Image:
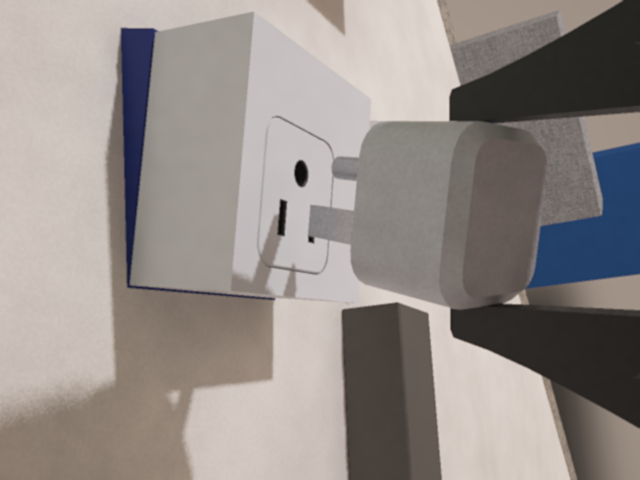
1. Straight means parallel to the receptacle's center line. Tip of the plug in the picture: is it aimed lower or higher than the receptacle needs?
higher

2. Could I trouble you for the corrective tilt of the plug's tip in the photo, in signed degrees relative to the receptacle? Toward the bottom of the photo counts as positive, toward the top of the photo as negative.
+7°

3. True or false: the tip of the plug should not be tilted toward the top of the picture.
True

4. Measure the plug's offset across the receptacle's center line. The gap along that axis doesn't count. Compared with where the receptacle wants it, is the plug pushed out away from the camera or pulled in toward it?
Pulled in

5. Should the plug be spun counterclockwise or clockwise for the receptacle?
Clockwise

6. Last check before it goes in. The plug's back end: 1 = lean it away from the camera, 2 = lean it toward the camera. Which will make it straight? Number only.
1
